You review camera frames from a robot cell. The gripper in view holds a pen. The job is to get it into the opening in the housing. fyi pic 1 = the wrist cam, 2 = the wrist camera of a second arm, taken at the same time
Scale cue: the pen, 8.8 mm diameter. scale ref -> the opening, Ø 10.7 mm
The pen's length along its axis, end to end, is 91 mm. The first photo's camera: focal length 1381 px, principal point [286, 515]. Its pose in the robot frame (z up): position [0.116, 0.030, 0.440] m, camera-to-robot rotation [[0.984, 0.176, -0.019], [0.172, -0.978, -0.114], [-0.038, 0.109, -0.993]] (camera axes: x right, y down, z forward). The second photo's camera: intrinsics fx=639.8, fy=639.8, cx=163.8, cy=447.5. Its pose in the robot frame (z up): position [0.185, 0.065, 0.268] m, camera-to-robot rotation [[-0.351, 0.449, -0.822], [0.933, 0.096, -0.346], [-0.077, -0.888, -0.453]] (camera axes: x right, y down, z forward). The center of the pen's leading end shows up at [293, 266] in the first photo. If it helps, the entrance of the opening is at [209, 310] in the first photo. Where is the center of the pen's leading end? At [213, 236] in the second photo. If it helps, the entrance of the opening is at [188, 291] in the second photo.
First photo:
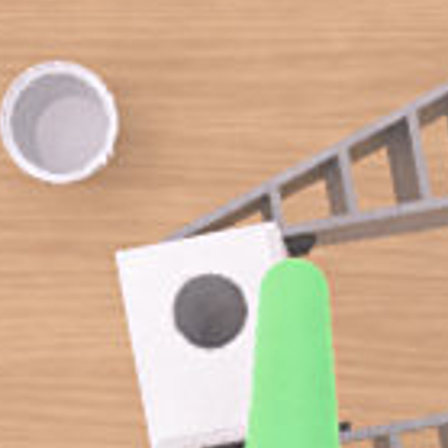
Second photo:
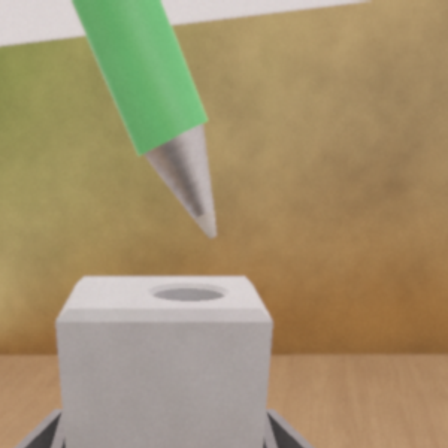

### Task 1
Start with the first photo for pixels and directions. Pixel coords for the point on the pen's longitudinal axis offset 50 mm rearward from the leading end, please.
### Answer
[292, 410]
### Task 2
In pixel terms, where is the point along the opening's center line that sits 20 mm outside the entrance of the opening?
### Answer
[190, 292]
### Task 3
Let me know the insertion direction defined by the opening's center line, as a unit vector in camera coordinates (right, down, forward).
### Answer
[0.06, -0.03, 1.00]
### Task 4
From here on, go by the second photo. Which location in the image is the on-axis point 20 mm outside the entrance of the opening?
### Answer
[191, 139]
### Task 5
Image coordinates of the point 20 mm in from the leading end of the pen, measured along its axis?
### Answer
[141, 63]
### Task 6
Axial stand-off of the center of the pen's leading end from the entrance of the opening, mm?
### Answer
9.6 mm
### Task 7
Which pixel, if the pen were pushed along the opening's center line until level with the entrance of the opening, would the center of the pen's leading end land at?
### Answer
[210, 314]
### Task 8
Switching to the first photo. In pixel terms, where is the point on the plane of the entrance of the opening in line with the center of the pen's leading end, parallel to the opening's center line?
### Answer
[297, 276]
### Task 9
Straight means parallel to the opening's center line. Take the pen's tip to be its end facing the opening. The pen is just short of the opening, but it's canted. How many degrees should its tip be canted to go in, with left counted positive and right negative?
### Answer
-3°
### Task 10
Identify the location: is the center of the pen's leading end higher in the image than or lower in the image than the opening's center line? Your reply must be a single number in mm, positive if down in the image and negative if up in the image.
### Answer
-4.7
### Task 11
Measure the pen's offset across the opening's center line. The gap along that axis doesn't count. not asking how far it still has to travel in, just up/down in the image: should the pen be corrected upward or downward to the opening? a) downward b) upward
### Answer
a
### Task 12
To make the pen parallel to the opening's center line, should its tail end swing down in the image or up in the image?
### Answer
Up
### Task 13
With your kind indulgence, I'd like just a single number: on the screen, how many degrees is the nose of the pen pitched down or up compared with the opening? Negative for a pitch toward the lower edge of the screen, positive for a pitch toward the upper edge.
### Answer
+25°
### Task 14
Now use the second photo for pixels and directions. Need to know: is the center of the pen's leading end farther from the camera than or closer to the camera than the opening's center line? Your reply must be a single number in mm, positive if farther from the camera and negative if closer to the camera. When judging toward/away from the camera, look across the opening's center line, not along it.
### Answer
-12.8
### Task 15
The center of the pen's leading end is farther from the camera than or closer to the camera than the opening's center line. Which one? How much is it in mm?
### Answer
Closer, 12.8 mm
